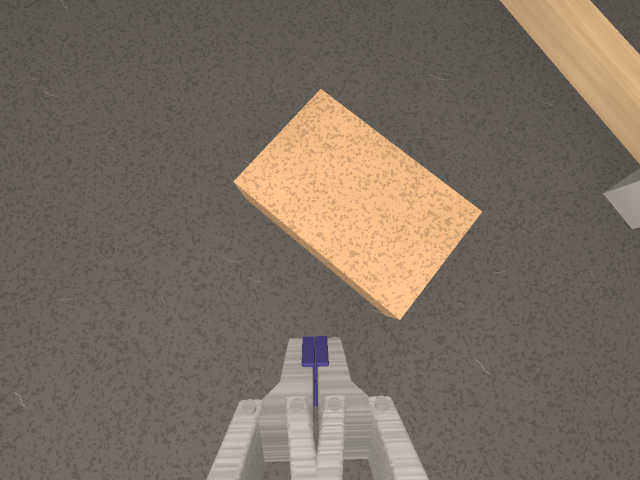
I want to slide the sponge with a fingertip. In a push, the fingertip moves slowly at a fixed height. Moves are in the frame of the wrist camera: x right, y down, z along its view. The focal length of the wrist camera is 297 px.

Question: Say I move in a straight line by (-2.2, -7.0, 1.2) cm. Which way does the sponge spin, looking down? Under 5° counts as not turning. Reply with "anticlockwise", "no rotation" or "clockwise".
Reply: clockwise

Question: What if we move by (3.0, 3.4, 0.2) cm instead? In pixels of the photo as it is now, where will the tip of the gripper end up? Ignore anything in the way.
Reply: (384, 433)

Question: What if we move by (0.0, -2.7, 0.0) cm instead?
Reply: (315, 294)

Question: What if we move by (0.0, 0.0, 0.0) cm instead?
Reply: (314, 357)

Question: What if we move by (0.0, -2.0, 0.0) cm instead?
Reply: (315, 310)

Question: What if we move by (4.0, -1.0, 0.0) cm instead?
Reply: (409, 333)

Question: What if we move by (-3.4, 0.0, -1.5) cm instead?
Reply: (224, 375)

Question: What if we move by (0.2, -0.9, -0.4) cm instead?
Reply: (319, 338)
